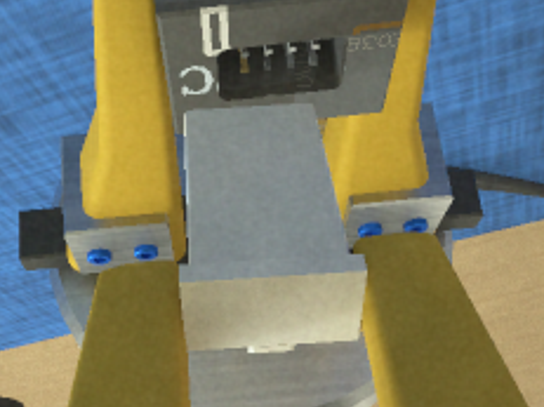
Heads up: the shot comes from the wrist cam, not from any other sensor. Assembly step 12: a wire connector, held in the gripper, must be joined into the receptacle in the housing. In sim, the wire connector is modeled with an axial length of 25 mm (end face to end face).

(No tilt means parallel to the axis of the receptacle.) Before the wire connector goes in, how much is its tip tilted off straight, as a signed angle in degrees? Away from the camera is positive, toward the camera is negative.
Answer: +21°
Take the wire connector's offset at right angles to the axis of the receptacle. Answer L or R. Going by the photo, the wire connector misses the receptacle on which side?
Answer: L
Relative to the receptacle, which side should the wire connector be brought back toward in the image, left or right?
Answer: Right
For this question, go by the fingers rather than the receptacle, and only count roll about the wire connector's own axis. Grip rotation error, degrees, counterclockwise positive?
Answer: -4°
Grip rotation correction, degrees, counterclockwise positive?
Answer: +4°
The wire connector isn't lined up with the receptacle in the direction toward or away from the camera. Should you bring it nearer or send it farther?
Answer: Farther
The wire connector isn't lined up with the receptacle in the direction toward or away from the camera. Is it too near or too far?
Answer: Too near
